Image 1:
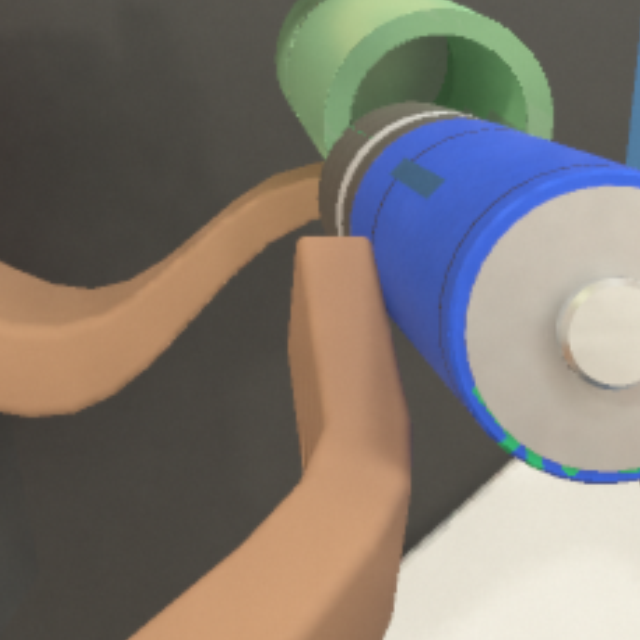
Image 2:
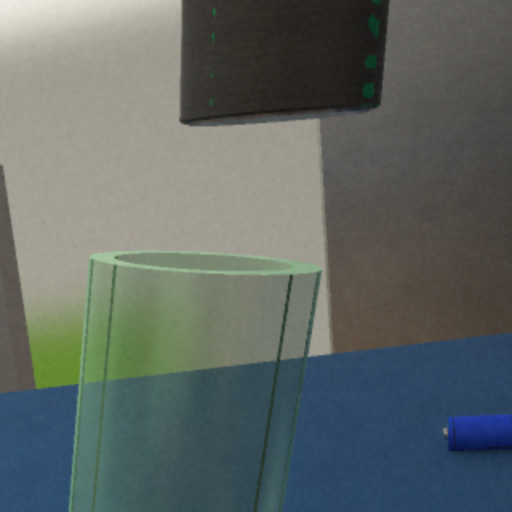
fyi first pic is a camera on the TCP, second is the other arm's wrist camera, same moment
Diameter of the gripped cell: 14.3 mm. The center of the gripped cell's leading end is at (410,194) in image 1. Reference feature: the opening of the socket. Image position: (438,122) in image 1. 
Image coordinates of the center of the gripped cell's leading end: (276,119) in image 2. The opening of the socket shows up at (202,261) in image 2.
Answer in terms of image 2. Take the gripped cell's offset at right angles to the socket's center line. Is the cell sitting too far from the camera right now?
No
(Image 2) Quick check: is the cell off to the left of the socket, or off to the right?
It's off to the right.
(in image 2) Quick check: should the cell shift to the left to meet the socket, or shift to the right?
It should shift to the left.
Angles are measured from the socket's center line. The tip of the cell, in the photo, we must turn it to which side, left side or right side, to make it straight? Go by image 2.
left
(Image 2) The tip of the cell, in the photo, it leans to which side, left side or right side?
right
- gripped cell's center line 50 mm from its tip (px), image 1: (609,329)
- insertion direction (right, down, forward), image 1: [-0.03, -0.16, 0.99]
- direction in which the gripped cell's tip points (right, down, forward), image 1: [-0.03, -0.07, 1.00]
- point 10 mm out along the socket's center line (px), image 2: (217,135)
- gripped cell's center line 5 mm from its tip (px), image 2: (280,47)
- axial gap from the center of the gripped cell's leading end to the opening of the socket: 11.1 mm
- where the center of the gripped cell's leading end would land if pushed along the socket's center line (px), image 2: (255,268)
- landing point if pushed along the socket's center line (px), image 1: (387,166)
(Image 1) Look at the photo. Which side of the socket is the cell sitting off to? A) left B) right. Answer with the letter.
A
